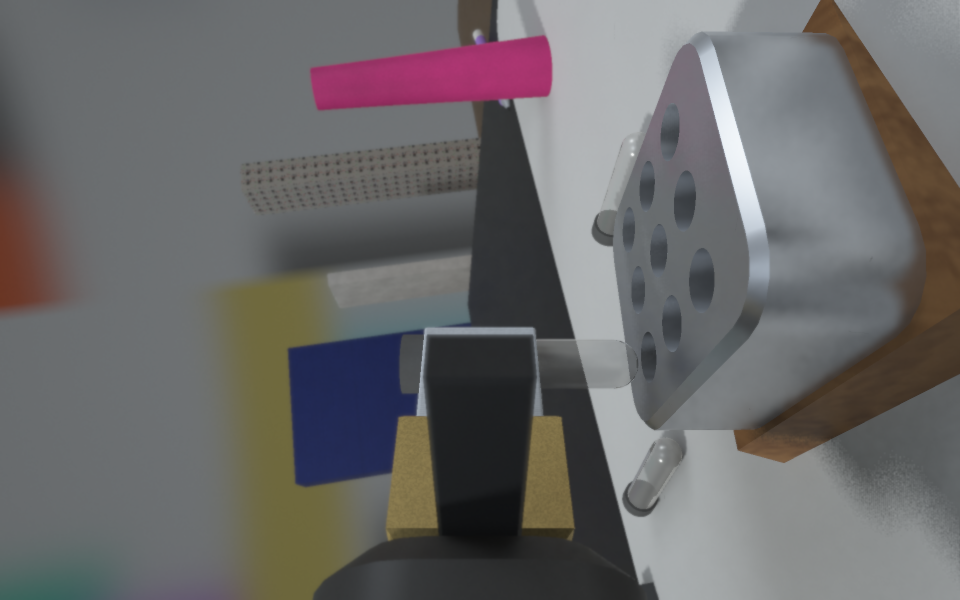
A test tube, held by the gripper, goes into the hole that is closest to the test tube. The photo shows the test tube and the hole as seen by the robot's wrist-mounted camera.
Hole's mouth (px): [648, 357]
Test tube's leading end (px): [637, 364]
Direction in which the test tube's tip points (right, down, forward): [1.00, 0.00, 0.00]
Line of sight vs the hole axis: 73°
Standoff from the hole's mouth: 4.0 mm
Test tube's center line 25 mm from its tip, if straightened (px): [523, 364]
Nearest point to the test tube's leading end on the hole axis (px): [630, 357]
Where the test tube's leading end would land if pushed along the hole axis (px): [655, 363]
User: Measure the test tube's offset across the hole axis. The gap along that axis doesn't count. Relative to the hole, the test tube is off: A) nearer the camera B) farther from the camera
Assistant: A
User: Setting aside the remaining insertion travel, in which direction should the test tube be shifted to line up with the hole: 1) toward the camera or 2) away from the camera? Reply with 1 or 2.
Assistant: 2
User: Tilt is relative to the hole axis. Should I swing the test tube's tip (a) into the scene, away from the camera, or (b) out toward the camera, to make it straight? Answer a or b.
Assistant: a
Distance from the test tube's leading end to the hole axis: 5.5 mm
